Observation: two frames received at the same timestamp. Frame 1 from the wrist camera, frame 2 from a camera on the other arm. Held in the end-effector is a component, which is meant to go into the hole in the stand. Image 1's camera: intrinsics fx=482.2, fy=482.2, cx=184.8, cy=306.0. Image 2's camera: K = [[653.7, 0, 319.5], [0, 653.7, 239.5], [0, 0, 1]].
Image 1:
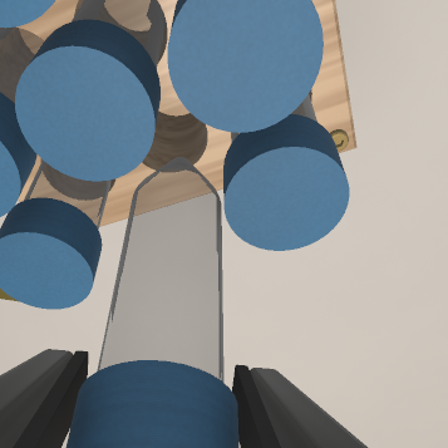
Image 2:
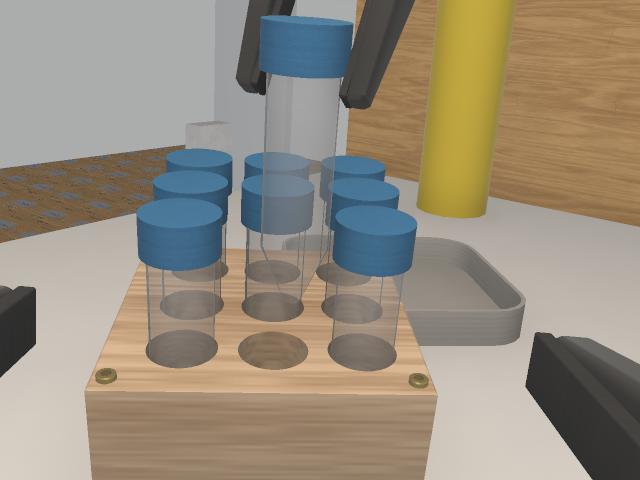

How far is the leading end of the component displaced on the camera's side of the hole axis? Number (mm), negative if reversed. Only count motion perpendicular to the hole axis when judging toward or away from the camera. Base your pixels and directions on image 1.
+2.7
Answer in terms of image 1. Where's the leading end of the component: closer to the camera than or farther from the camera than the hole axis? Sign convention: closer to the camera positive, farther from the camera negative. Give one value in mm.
+2.7
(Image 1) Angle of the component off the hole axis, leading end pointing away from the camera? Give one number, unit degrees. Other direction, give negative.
0
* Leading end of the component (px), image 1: (180, 165)
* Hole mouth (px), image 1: (167, 137)
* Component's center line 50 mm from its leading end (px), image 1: (168, 295)
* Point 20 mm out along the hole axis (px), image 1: (162, 172)
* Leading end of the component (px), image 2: (291, 299)
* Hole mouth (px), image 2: (273, 349)
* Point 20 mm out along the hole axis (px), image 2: (275, 299)
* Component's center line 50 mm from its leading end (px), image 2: (299, 157)
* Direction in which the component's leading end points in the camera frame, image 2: [-0.07, 0.92, 0.39]
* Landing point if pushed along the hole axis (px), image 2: (288, 349)
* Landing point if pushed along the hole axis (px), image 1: (183, 131)
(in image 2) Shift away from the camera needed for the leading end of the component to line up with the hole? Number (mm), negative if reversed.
-0.3
